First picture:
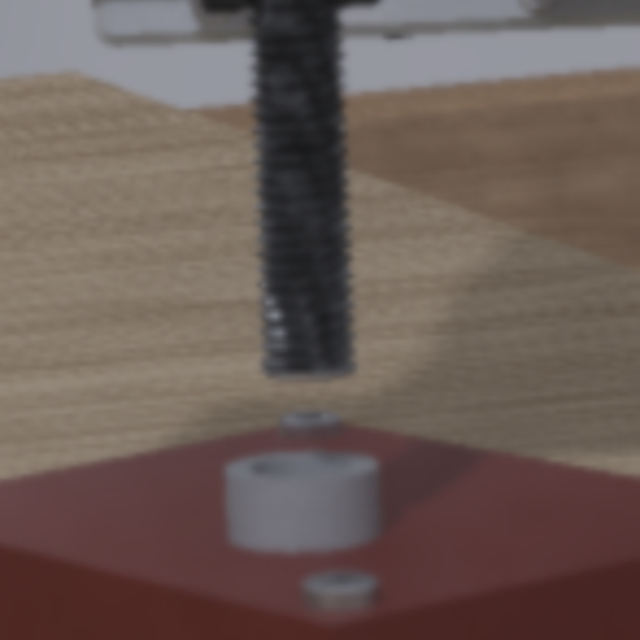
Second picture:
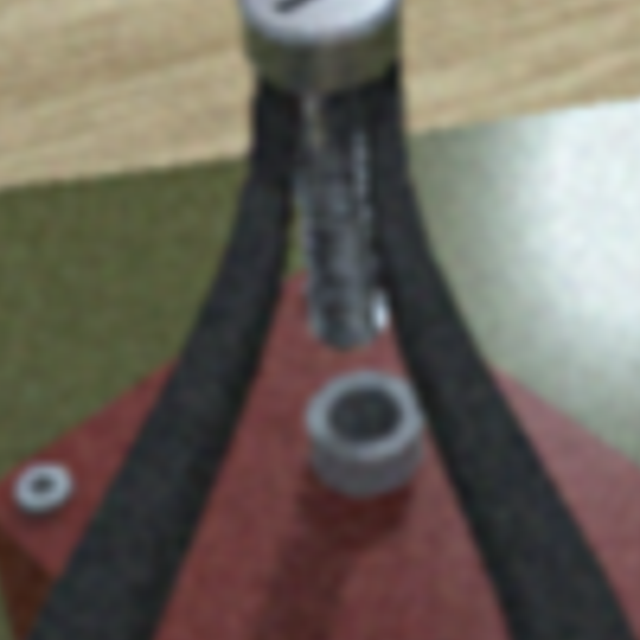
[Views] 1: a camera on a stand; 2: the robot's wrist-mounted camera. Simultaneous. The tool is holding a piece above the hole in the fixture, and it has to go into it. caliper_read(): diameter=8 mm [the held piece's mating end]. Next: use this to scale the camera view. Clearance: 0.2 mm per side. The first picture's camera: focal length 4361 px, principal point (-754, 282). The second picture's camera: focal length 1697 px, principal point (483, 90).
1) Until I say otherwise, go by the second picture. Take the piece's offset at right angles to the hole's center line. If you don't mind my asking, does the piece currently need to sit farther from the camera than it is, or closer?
closer
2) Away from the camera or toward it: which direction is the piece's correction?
Toward the camera.
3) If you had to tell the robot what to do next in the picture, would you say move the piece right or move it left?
I'd say move it right.
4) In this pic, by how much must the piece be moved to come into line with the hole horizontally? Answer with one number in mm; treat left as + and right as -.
-1 mm
